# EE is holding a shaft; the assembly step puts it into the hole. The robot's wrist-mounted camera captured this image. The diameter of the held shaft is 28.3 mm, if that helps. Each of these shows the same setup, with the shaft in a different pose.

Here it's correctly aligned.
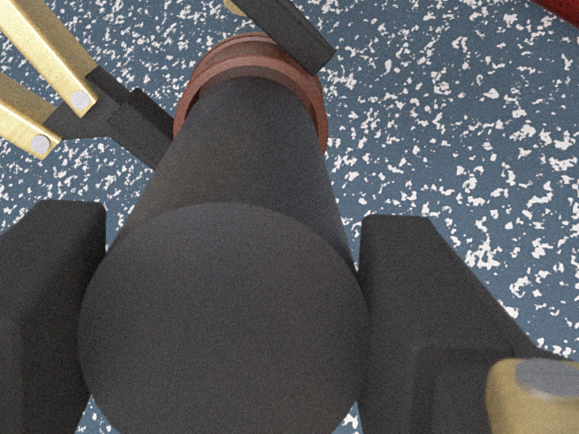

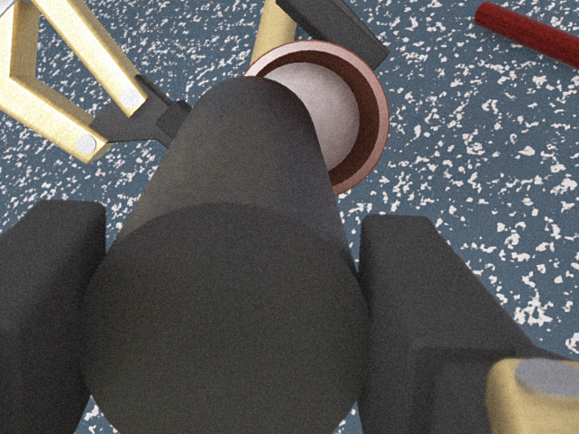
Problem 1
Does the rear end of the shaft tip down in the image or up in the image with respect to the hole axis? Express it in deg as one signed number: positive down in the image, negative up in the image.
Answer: +11
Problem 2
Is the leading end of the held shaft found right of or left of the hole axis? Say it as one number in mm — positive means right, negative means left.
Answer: -12.9
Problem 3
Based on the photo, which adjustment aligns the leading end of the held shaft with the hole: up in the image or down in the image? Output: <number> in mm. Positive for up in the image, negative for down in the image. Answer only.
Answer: +4.5

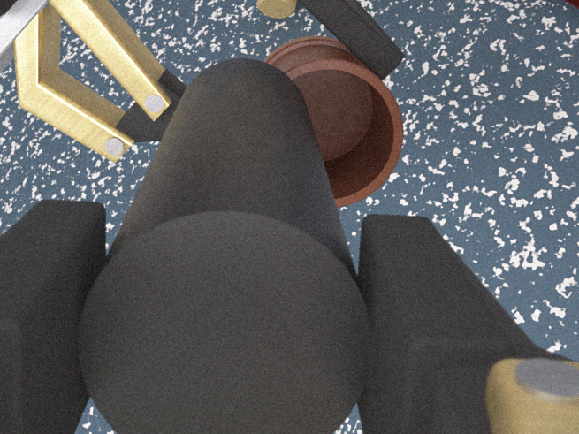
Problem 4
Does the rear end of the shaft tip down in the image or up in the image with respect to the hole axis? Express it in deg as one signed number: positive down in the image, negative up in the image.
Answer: +3
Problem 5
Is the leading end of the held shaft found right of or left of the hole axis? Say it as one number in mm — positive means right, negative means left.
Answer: -18.9
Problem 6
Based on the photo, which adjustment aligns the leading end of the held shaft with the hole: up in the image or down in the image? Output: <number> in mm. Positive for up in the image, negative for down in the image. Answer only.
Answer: -5.0

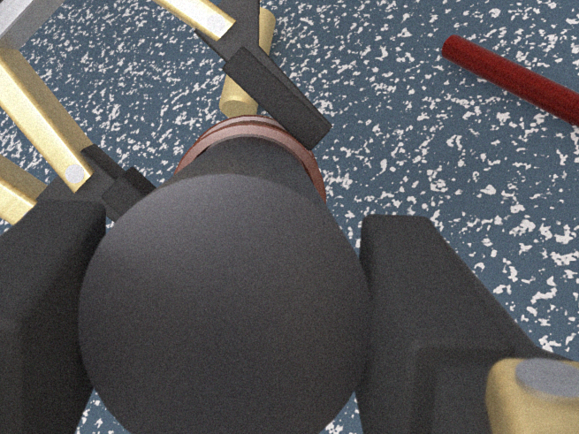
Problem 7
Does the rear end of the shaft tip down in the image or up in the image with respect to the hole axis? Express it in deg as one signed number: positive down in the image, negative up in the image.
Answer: 0
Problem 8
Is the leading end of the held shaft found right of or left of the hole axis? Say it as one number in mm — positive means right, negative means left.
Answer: +0.1
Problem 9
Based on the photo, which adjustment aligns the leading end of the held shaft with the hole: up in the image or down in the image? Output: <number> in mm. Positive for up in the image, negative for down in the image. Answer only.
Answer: -0.7

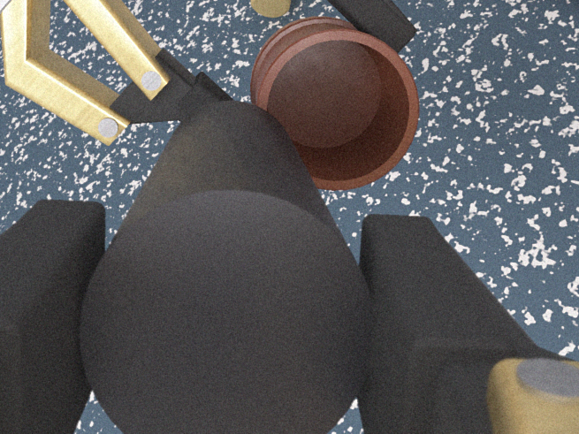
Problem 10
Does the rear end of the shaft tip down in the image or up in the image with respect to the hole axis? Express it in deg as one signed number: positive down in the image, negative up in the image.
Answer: -2
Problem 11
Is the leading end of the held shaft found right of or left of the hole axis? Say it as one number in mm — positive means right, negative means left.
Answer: -23.1
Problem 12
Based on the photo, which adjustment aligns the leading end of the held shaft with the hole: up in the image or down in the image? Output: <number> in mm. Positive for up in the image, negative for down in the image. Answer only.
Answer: +11.6

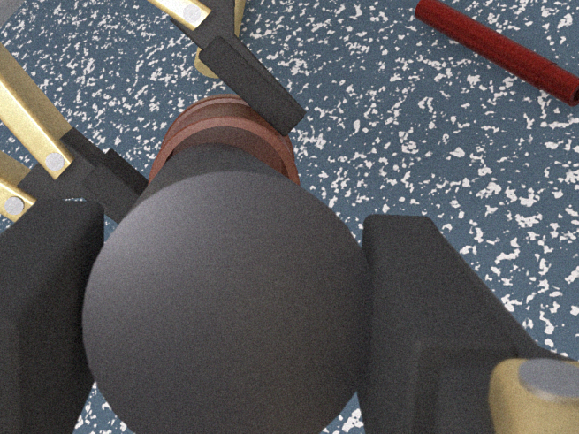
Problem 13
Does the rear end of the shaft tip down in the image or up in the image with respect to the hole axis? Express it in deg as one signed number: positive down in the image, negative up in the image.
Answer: -6
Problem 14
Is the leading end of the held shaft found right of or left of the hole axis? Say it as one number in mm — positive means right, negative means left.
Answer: -2.2
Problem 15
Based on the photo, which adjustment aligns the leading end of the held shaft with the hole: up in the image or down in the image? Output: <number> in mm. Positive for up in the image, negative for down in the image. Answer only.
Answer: +1.2

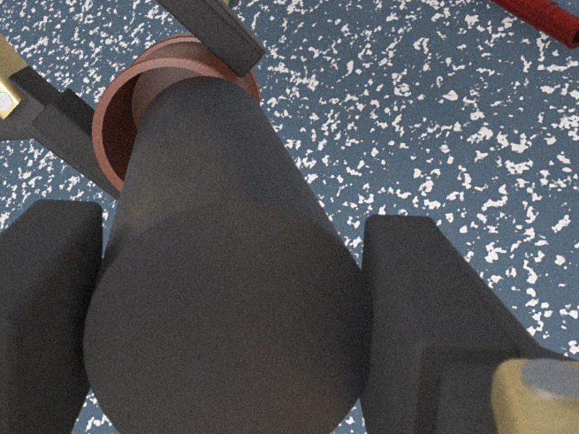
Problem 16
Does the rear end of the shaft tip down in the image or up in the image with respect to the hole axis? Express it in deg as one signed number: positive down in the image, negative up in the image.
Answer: 0
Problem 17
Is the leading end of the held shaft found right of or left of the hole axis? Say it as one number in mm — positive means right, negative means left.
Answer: +7.9
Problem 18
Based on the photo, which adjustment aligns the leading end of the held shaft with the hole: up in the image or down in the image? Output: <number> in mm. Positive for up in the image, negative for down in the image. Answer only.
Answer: +0.1

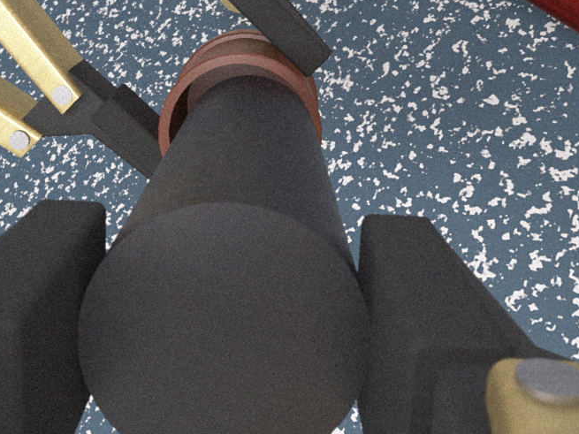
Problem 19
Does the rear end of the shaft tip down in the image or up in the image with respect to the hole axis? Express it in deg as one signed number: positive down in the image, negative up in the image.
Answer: 0
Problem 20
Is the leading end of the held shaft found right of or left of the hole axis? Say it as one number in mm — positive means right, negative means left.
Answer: +2.1
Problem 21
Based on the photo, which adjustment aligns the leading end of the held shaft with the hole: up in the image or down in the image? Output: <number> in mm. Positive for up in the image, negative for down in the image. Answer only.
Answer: +1.2
